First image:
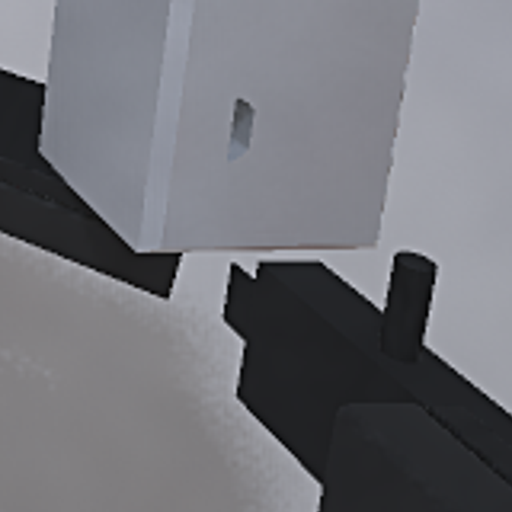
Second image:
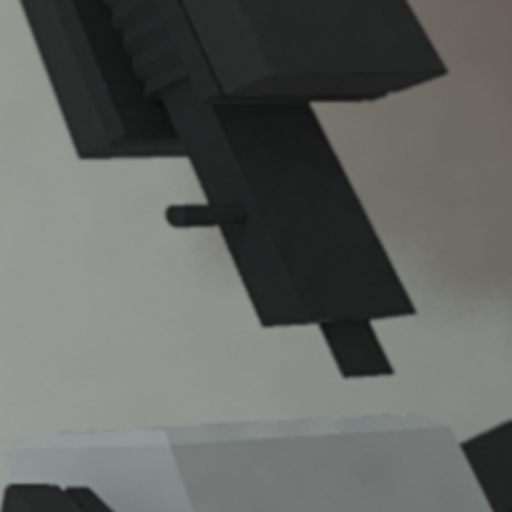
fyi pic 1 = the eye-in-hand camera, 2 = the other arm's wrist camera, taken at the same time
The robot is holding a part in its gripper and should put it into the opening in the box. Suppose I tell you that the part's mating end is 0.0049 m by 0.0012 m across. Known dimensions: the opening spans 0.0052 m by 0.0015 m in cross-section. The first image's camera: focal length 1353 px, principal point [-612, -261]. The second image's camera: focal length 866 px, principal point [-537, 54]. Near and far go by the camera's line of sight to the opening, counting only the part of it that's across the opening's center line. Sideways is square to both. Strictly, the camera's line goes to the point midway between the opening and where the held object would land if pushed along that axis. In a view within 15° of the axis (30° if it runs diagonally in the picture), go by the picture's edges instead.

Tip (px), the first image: [234, 290]
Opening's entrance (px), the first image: [241, 130]
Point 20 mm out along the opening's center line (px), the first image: [459, 291]
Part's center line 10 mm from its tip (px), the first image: [331, 379]
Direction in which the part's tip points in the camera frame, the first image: [-0.04, -0.20, 0.98]
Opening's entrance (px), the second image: [255, 422]
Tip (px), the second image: [365, 377]
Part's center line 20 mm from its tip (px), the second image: [261, 157]
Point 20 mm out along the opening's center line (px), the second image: [162, 194]
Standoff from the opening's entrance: 3.0 mm
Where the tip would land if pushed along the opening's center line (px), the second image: [382, 414]
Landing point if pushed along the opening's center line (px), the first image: [208, 266]
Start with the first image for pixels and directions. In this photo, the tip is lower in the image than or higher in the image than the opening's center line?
Lower
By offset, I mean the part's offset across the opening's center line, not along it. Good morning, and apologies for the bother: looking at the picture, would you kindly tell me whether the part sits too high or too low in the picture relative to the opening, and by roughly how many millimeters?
Too low, by 9.4 mm
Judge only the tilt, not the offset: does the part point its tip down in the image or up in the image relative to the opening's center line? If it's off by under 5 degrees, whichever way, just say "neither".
neither
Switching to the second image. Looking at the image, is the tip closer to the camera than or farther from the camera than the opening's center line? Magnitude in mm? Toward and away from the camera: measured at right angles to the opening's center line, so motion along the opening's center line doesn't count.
Farther, 7.8 mm
